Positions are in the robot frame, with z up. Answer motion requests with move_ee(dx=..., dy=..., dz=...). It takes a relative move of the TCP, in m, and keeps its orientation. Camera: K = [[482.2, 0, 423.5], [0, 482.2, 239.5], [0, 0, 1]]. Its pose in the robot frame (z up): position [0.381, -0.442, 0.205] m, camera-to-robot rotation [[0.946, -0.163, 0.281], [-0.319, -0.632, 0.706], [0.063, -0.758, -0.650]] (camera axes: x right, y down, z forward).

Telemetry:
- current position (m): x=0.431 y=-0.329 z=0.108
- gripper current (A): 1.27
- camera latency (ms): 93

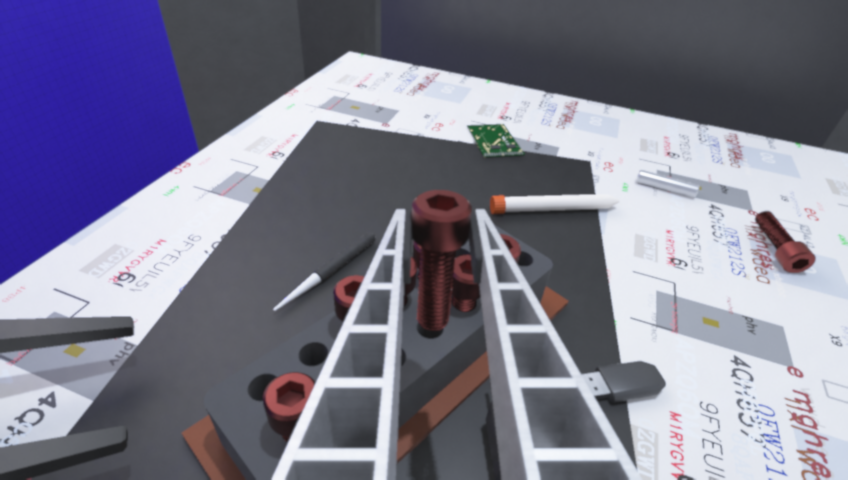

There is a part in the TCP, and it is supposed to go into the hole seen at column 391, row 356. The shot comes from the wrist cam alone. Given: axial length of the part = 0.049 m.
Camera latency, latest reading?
93 ms
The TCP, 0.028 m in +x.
move_ee(dx=0.028, dy=0.000, dz=0.000)
